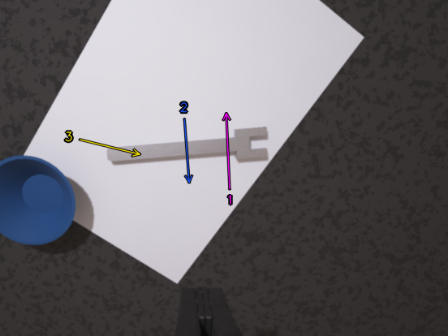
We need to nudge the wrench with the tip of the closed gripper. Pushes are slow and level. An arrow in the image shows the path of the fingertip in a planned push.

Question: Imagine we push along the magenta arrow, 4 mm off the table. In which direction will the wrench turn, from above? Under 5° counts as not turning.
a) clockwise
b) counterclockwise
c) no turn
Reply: b
